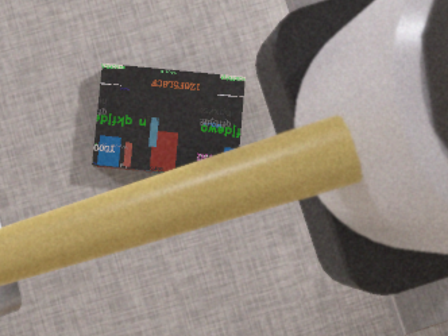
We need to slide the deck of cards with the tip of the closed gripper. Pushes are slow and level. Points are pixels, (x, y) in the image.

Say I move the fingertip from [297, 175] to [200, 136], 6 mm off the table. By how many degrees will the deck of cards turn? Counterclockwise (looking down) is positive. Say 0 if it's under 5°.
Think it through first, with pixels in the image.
In the image, it goes mostly left.
The center of mass is at [168, 122].
The push's line passes through the center of mass.
Pushing left, through the center of mass, slides it with almost no turn.
Answer: 0
